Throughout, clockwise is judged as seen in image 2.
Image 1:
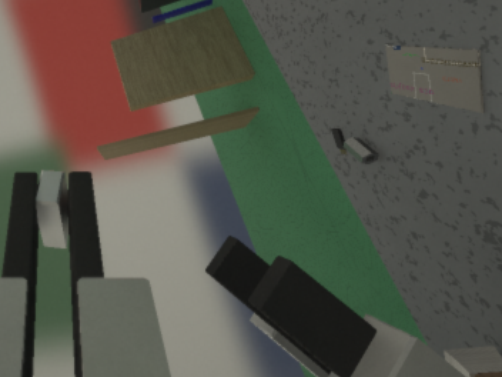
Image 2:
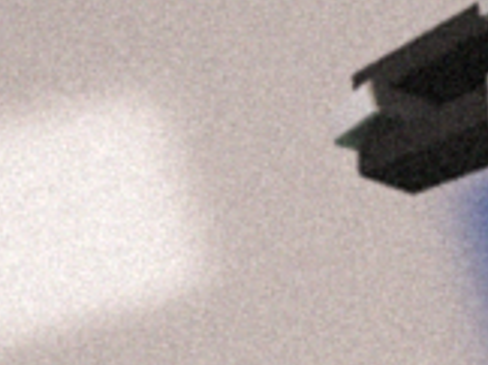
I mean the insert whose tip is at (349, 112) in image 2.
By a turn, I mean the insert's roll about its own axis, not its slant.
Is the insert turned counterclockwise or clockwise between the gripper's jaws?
Counterclockwise
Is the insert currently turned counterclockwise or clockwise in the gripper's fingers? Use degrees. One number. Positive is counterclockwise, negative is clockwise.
10
